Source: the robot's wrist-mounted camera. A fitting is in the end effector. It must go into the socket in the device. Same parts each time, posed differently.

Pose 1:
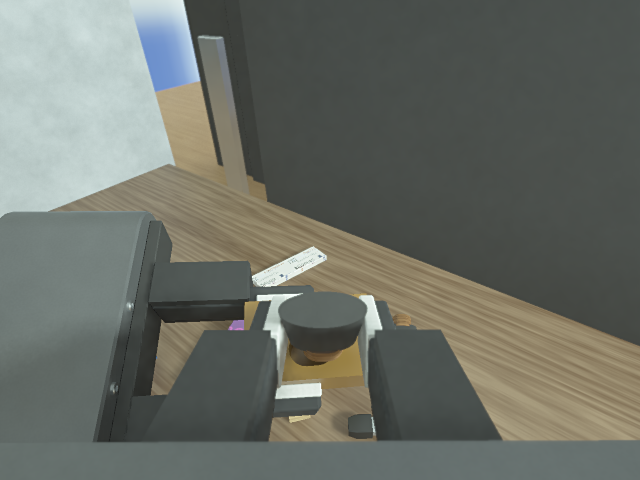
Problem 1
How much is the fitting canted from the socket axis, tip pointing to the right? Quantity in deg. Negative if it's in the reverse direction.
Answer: 0
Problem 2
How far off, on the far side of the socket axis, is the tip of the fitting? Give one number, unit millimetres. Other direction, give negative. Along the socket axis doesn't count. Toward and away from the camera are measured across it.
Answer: 0
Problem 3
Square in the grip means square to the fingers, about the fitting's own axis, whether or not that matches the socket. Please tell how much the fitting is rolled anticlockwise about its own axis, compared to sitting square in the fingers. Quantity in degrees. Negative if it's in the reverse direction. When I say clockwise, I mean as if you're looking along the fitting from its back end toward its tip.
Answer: 1
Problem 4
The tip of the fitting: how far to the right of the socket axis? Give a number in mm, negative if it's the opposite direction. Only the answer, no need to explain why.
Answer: 5
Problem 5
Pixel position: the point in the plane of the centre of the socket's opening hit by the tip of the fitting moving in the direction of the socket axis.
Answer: (322, 347)

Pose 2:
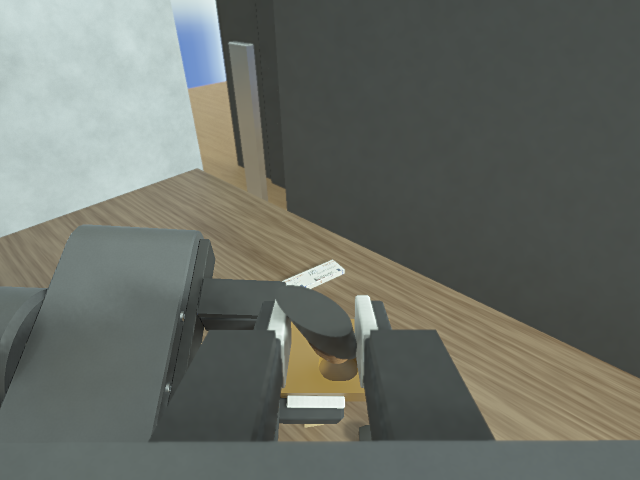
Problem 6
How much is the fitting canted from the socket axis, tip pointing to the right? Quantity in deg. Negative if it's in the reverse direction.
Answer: 10
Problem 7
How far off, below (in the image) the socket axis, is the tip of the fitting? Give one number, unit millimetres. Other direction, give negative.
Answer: -1
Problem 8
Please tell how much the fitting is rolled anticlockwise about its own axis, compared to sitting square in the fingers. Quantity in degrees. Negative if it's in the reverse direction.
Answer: -32
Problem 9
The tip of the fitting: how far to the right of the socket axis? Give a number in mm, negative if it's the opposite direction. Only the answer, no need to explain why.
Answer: -4
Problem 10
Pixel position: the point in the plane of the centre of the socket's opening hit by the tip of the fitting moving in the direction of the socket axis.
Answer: (331, 362)

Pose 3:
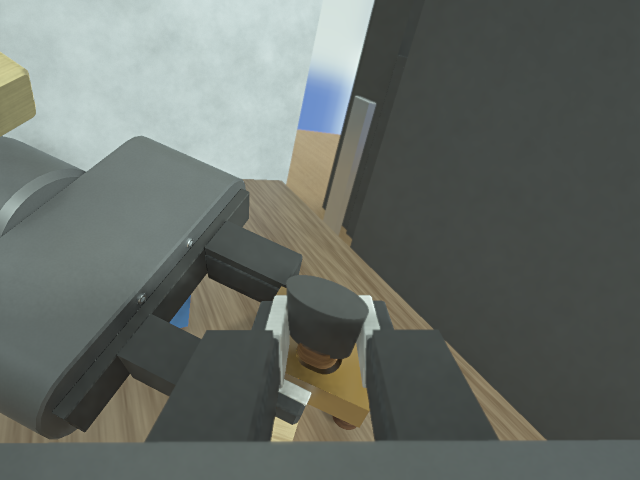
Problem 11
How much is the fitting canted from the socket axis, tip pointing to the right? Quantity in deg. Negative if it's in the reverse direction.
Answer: 0
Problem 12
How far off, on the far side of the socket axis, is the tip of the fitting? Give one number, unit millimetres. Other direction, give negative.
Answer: 0
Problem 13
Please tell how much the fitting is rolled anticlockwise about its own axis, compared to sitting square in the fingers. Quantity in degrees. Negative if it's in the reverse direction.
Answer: -23
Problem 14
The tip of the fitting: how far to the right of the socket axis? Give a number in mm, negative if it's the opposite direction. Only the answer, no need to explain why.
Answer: -1
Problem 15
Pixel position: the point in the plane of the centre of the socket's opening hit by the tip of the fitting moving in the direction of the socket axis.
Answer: (317, 352)
